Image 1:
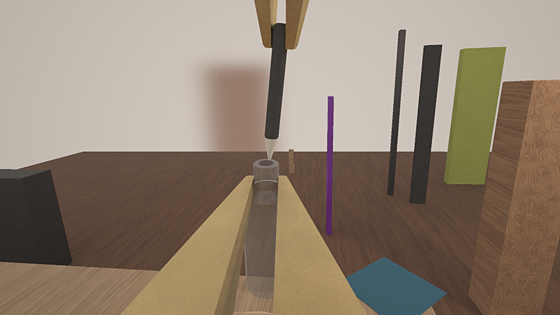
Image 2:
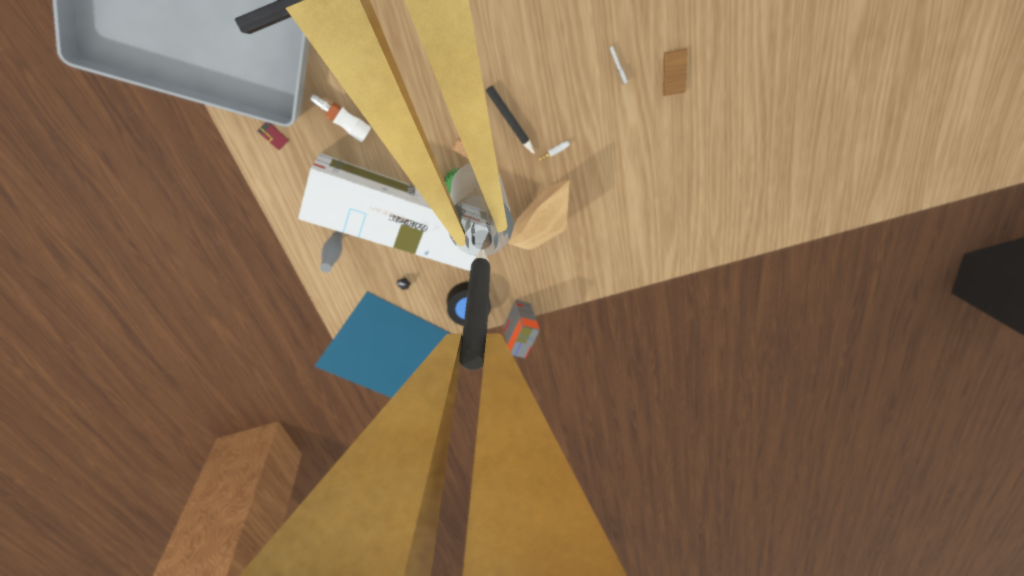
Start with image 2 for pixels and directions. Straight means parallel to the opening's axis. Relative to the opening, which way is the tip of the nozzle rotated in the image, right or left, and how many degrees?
Right, 4 degrees

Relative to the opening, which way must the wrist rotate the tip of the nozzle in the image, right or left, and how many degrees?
Left, 4 degrees

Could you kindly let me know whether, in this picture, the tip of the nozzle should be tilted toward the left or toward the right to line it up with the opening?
The tip should be tilted toward the left.

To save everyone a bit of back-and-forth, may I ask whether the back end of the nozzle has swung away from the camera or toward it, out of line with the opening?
Away

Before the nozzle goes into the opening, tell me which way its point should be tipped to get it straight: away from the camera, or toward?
Away

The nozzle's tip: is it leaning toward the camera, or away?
toward

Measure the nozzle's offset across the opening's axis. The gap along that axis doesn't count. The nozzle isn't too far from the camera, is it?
Yes, it is.

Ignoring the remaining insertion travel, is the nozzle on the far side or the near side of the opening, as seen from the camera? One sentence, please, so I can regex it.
It is on the far side.
